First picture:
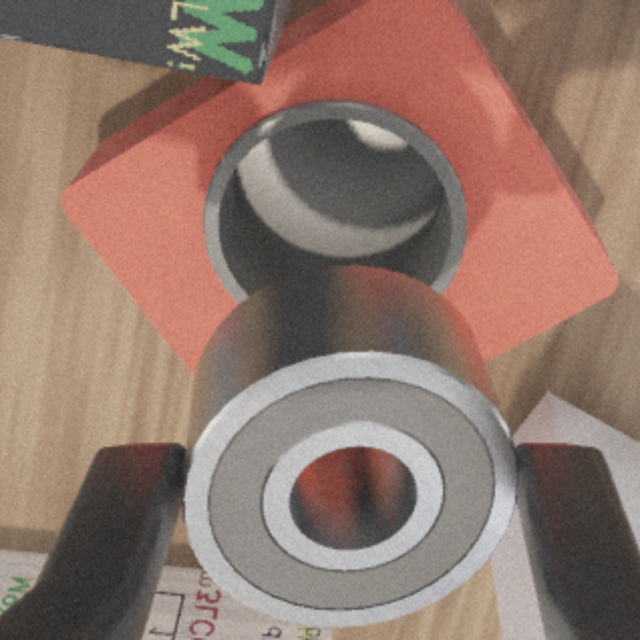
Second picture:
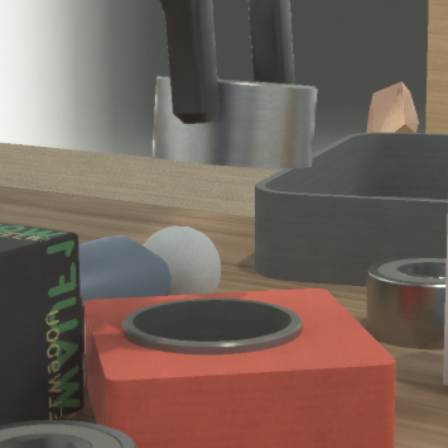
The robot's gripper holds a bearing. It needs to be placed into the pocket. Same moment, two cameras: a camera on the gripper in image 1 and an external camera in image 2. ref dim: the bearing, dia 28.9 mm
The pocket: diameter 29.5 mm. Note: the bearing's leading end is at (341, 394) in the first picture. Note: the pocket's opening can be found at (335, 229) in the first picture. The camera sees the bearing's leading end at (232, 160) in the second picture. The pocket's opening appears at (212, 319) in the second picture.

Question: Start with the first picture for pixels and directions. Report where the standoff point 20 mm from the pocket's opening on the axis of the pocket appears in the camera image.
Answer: (327, 312)
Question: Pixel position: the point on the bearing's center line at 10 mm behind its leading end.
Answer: (349, 465)
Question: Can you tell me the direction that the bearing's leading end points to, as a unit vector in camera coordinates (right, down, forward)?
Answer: [-0.11, -0.33, 0.94]
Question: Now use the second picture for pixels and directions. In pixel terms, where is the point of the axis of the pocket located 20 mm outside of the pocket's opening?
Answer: (210, 213)
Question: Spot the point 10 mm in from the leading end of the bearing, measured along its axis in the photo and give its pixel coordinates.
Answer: (235, 104)
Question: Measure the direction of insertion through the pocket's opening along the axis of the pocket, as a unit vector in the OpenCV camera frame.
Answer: [0.01, 0.97, 0.25]
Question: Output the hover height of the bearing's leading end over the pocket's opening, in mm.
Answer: 29.6
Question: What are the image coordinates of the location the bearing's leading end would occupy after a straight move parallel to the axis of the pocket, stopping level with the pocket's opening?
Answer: (233, 319)
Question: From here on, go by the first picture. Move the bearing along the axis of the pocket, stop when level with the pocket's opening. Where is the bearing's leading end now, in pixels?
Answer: (349, 254)
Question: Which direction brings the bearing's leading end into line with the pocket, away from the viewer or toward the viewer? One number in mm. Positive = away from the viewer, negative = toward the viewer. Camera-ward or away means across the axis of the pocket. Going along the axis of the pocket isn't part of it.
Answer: -3.4
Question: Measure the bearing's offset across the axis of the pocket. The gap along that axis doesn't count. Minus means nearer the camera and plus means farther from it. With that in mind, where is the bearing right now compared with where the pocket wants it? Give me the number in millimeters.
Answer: +3.4 mm
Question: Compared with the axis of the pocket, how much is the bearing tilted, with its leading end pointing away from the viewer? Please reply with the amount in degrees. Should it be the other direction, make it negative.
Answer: -1
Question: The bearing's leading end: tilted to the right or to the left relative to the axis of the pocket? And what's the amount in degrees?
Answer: 7° left
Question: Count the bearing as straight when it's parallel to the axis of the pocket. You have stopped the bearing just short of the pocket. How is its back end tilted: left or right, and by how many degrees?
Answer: Right, 7°
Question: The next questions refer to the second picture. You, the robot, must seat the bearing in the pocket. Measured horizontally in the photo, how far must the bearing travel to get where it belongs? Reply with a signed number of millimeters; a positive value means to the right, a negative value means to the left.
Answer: -4.0 mm
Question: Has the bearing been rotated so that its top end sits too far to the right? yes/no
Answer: yes
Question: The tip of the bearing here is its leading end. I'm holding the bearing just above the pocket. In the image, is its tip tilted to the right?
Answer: No
